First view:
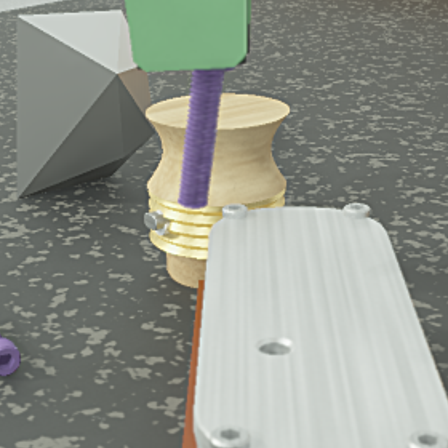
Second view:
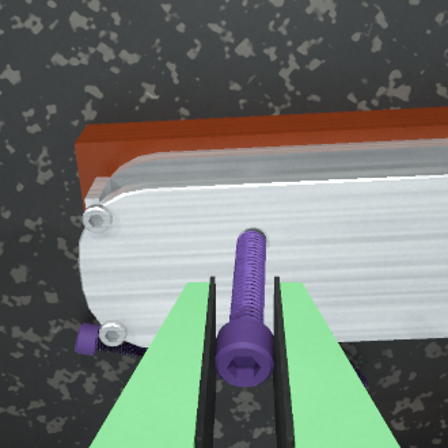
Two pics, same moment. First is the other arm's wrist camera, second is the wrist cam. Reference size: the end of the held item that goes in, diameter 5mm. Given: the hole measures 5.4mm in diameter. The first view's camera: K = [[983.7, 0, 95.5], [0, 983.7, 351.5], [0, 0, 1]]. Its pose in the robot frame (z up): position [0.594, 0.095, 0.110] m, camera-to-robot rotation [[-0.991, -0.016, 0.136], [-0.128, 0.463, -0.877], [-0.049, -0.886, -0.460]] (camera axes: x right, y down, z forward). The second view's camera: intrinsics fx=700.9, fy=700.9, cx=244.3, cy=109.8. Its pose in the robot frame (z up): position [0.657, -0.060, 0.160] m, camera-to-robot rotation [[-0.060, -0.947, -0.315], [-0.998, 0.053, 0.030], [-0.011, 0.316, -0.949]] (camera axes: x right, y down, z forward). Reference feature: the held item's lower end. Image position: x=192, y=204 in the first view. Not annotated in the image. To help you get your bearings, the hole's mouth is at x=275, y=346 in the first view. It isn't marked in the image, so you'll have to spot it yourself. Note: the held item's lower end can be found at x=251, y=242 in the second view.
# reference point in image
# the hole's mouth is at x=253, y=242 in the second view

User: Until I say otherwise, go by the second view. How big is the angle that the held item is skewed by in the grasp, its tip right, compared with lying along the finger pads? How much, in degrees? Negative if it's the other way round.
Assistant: 3
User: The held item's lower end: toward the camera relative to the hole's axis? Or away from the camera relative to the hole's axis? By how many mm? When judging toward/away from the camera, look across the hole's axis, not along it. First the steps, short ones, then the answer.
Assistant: The second view: tip at x=251, y=242, hole at x=253, y=242
The first view: tip at x=192, y=204, hole at x=275, y=346
Let g be the gap along the axis, d the offset away from the second view's camera, and s the offset to the right in the second view
s ≈ -0.4 mm
In the second view it looks 0.1 mm out along the axis: 0.49 g + 0.87 d = 0.1
In the first view it looks 22.3 mm out along the axis: 0.89 g + 0.46 s = 22.3
Solving: g = 25.3 mm, d = -14.1 mm
=> 14.1 mm toward
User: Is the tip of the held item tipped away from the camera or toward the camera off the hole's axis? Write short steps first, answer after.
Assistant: If it were straight, the held item would be seen about 29° from end-on
It's seen about 36° from end-on
Its rear end leans 36 - 29 = 7° away from the camera, so its tip points toward the camera
=> Toward
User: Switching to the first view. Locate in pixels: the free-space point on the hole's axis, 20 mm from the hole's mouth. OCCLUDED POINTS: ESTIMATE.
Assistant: x=279, y=235
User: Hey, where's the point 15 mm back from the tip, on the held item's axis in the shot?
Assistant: x=203, y=111
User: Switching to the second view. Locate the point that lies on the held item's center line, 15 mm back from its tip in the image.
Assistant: x=247, y=304
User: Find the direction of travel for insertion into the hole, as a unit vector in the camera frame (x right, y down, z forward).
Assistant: [0.01, -0.32, 0.95]
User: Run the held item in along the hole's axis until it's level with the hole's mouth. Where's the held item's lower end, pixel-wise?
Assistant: x=251, y=179
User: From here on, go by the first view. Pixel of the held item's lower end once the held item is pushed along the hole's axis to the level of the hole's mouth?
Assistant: x=193, y=344
